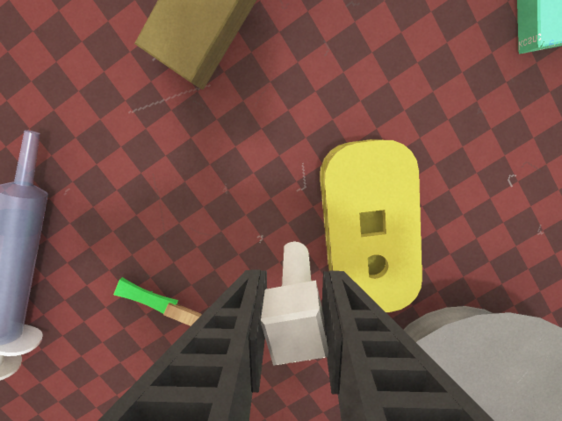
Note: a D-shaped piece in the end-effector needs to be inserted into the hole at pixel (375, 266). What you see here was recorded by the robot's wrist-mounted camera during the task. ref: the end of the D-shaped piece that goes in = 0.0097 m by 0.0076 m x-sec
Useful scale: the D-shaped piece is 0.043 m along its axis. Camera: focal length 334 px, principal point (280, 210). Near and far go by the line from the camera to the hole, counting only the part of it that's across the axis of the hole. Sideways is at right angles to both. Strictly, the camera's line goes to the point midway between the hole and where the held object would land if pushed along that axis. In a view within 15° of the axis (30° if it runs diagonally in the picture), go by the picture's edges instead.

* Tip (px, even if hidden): (294, 253)
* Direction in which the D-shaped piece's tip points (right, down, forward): [0.03, -0.34, 0.94]
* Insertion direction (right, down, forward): [-0.01, -0.22, 0.98]
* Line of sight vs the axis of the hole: 27°
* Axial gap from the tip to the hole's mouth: 11 mm
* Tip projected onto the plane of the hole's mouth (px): (293, 243)
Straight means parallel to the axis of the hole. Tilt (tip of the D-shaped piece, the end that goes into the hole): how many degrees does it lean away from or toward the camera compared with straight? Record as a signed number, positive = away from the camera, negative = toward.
-5°
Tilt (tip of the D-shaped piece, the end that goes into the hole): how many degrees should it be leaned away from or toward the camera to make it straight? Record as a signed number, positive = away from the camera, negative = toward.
5°
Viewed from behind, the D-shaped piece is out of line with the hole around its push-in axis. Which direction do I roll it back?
Clockwise
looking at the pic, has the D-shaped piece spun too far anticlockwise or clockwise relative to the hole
anticlockwise
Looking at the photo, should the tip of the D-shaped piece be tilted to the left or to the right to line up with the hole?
To the left.
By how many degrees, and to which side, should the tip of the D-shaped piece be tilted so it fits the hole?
5° to the left
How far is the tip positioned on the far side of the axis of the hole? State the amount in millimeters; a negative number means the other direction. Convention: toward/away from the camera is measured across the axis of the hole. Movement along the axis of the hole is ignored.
-23
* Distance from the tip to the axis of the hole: 34 mm
